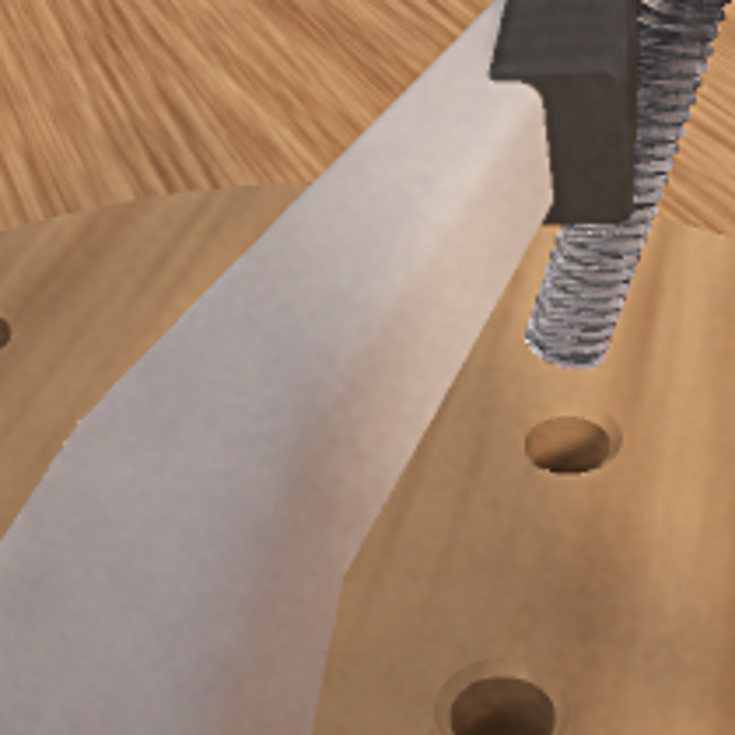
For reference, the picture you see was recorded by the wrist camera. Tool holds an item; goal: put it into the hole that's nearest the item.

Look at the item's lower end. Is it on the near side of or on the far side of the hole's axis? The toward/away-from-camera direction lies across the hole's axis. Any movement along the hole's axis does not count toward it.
near side
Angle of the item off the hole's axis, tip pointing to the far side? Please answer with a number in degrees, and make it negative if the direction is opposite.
-9
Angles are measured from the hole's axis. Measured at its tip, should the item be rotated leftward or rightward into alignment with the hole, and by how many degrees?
Rightward, 16°
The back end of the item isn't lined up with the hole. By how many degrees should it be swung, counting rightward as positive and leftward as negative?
-16°
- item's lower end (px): (563, 349)
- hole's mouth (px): (567, 436)
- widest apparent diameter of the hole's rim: 87 px
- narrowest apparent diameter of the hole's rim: 58 px
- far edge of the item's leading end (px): (561, 328)
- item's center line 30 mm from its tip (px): (663, 56)
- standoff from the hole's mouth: 16.3 mm
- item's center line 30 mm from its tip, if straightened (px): (564, 63)
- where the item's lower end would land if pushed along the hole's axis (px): (563, 471)
